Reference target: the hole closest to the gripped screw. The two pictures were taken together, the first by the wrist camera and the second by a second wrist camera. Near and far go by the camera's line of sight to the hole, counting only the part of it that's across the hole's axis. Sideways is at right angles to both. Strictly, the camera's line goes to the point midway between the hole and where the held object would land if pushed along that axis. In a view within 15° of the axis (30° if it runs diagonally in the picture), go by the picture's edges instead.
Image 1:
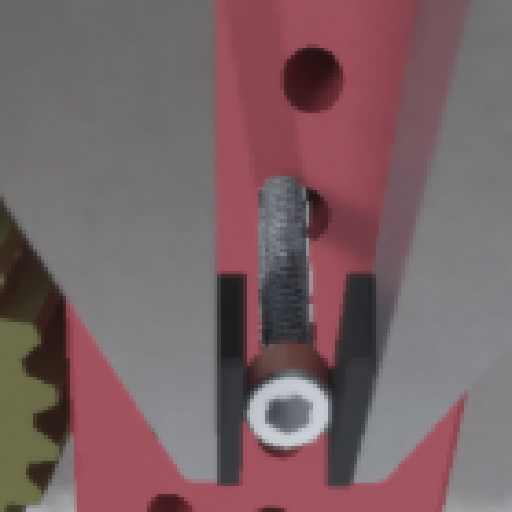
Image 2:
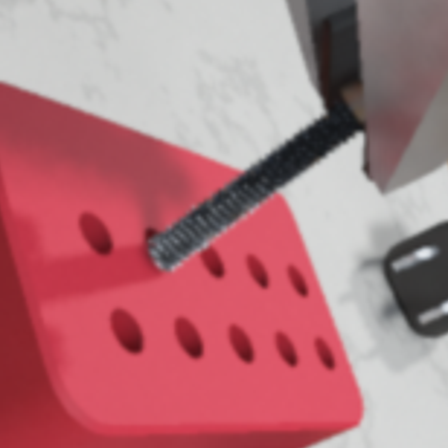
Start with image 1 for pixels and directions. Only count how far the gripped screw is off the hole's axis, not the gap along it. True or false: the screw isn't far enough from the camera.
True
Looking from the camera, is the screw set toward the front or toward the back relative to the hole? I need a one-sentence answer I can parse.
It is set toward the front.
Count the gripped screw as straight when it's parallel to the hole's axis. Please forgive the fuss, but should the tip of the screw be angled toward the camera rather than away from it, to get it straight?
No
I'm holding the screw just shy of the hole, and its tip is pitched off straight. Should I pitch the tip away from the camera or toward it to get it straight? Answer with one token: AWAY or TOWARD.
AWAY
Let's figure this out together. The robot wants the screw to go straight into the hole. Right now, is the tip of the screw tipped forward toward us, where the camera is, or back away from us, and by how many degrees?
Forward toward us, 2 degrees.
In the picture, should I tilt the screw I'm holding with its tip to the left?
No
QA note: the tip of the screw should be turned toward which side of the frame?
Right
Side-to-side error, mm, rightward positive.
-2 mm
